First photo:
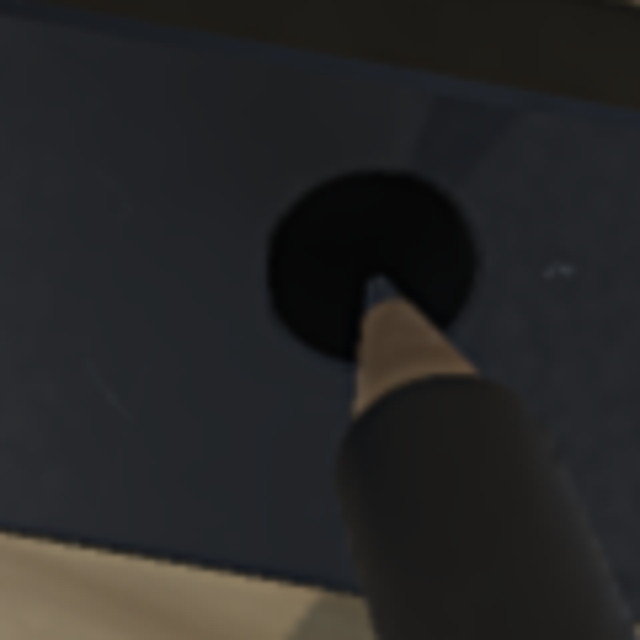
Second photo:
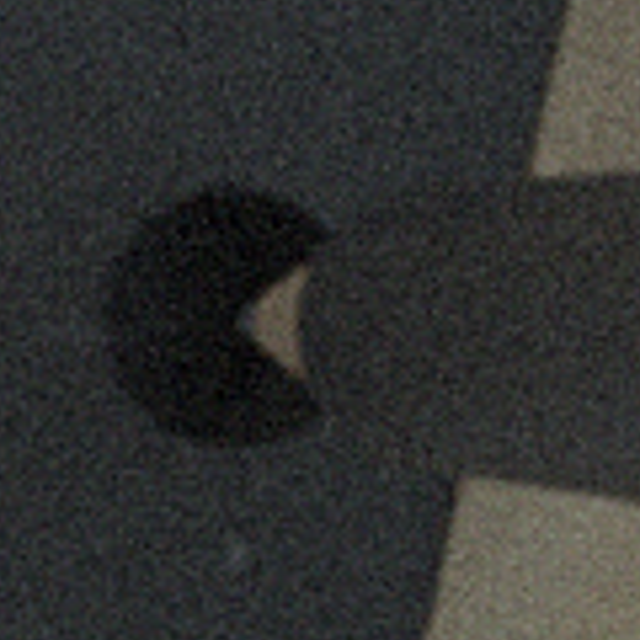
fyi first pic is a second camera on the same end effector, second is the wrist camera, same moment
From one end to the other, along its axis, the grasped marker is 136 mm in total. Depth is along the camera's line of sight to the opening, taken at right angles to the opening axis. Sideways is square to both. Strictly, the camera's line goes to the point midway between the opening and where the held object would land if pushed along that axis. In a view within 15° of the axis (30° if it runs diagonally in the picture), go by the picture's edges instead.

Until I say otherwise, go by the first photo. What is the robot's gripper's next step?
It's lined up and straight, so guide it straight in.
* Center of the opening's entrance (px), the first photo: (371, 272)
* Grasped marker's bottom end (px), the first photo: (377, 285)
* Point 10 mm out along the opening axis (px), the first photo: (393, 332)
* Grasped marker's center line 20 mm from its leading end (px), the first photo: (424, 416)
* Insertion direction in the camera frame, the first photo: [0.04, -0.38, 0.93]
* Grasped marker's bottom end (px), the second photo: (251, 321)
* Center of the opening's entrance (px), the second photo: (238, 319)
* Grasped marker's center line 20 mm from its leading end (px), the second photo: (379, 326)
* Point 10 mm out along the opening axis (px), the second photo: (297, 321)
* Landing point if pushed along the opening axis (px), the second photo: (238, 320)
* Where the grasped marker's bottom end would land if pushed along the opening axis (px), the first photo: (372, 272)
